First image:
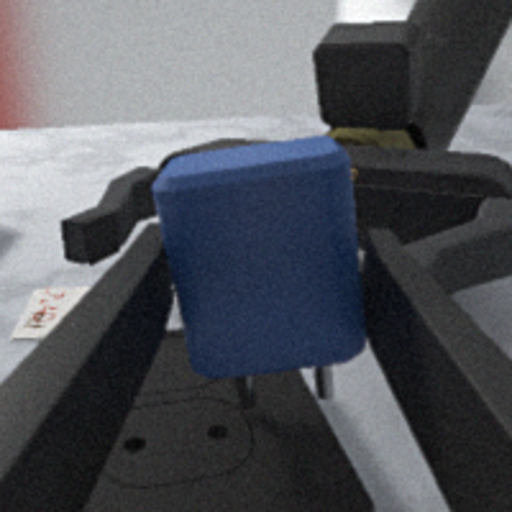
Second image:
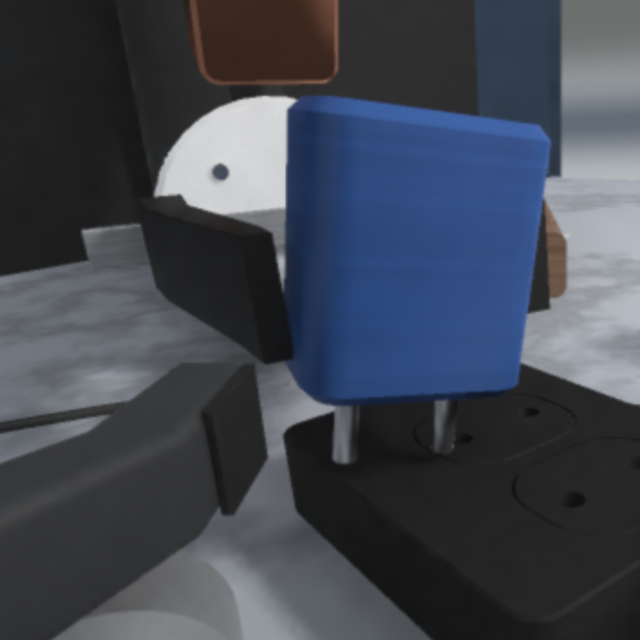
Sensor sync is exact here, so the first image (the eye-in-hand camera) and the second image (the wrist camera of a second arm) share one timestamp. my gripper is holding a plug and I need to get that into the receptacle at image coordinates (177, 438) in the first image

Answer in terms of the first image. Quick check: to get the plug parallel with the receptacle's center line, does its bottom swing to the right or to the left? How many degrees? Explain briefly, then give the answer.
Bottom at (286,400)
50 mm back along its center line: (256,203)
If it were straight, that would be at (295,202)
The difference has a component of 37.8 px to the left
At about 4.74 px/mm, that's 37.8 / 4.74 = 8.0 mm
Its back end leans asin(8.0 / 50) = 9° that way, so its bottom points to the right
=> Left, 9 degrees
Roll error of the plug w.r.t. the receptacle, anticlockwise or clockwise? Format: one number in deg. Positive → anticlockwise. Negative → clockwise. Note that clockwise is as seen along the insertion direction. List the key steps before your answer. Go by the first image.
Across its bottom, its midline runs from (239,406) to (334,395)
Matched to the receptacle, that would run from (240,413) to (331,388)
So it's rolled about 14° clockwise
=> -14
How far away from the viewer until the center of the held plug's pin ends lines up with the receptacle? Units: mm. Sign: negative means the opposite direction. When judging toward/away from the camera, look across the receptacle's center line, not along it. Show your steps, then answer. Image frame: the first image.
The first image: bottom at (286,400), receptacle at (177,438)
The second image: bottom at (394,455), receptacle at (495,425)
Let g be the gap along the axis, d the offset away from the first image's camera, and s the offset to the right in the first image
s ≈ 25.9 mm
In the first image it looks 6.2 mm out along the axis: 0.77 g + 0.64 d - 0.08 s = 6.2
In the second image it looks -5.0 mm out along the axis: 0.9 g - 0.39 d - 0.2 s = -5.0
Solving: g = 3.8 mm, d = 8.3 mm
=> -8.3
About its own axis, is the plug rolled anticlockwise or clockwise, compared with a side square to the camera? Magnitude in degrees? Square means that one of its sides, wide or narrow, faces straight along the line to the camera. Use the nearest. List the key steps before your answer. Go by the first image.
Across its bottom, its midline runs from (239,406) to (334,395)
Square to the camera, that would run from (239,407) to (334,393)
So it's rolled about 3° clockwise
=> Clockwise, 3 degrees
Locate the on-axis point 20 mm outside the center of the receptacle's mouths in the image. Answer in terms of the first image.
(173,363)
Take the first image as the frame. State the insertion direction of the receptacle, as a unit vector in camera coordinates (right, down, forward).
[-0.01, 0.93, 0.38]
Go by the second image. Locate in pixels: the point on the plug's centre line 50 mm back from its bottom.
(416,179)
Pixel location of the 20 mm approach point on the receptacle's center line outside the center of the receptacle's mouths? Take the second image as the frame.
(491,336)
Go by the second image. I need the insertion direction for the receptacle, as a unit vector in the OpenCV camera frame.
[0.04, 0.92, 0.38]
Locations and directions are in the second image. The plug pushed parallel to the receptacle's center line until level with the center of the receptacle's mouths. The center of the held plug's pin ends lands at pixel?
(396,473)
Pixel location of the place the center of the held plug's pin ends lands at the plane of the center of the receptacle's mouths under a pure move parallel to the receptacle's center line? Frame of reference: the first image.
(286,413)
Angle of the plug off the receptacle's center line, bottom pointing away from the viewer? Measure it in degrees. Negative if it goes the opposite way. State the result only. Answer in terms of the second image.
-2
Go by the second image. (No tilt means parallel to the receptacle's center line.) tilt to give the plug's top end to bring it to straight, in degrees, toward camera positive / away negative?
+2°
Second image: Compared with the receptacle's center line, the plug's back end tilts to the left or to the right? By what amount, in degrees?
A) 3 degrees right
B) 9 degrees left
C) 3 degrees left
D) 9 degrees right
D
